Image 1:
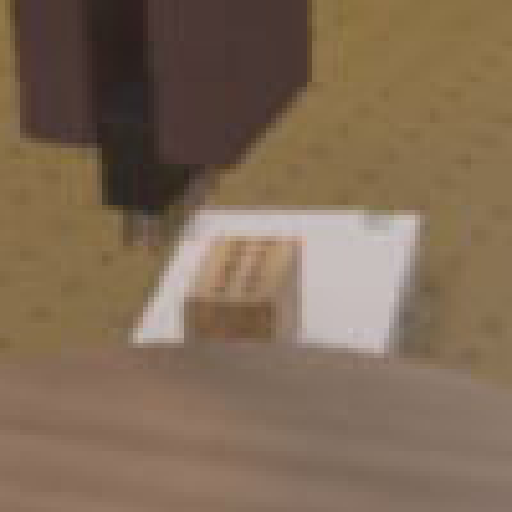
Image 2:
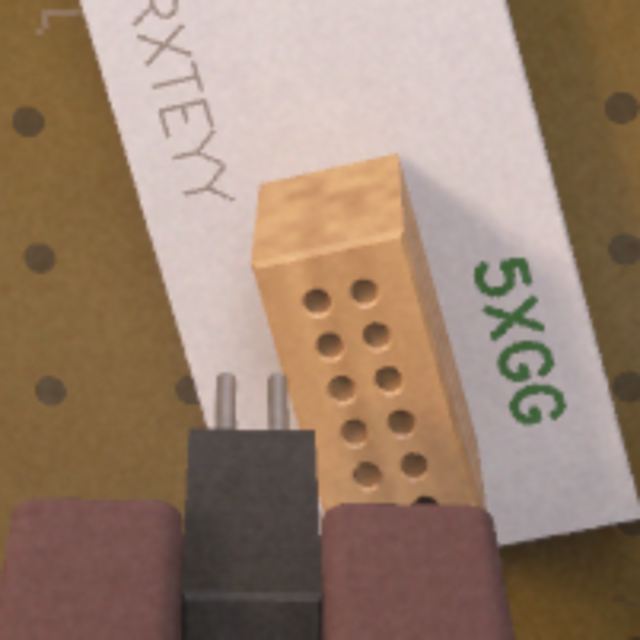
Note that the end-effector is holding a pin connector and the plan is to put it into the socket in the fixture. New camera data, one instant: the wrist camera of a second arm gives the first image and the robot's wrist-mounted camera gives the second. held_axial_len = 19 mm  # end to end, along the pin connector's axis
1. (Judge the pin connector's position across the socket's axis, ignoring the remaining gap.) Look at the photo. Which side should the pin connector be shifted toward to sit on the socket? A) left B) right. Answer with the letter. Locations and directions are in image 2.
B
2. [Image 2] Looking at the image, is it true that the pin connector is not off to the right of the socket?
Yes
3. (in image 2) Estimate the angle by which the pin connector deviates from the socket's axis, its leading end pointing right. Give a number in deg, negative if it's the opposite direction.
-4
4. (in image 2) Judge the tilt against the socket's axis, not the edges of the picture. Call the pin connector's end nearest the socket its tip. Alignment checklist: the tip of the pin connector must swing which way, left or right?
right
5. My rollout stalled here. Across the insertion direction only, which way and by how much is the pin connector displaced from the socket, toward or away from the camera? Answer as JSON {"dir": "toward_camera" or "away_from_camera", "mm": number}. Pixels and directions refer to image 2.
{"dir": "away_from_camera", "mm": 2.3}
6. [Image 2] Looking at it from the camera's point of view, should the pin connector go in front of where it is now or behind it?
front
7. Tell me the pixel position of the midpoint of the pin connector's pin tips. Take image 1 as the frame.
(173, 218)
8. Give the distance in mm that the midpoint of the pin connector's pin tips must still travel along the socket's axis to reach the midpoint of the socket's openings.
6.0 mm
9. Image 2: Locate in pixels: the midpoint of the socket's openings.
(372, 407)
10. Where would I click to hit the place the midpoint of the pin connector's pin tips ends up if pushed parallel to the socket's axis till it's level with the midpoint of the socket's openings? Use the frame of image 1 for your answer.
(174, 264)
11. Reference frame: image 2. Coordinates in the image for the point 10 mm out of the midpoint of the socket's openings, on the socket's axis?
(374, 498)
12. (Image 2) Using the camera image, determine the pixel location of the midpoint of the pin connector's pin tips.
(252, 481)
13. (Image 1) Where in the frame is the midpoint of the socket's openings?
(243, 265)
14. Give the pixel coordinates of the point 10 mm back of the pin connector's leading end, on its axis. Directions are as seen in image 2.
(252, 608)
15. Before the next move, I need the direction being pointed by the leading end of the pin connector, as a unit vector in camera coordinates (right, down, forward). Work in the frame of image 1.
[0.08, 0.84, 0.53]
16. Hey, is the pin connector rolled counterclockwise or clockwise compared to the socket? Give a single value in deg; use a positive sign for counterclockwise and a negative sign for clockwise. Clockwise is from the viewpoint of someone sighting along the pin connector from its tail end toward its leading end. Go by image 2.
-16
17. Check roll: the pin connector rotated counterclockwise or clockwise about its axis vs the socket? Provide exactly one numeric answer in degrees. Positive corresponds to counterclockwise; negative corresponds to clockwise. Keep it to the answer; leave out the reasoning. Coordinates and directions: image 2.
-16
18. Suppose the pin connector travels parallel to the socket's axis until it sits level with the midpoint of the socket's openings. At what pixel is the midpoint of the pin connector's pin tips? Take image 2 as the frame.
(256, 428)
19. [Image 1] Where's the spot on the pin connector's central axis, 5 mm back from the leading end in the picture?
(170, 182)
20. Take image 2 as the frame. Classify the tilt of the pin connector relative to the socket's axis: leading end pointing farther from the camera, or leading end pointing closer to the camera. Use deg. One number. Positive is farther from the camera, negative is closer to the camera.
-10
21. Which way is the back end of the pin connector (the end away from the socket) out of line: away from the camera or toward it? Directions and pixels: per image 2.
Away from the camera
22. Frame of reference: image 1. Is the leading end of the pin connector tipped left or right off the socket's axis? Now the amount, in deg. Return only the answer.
1 deg right
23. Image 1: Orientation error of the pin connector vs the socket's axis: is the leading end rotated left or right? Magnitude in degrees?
1 deg right
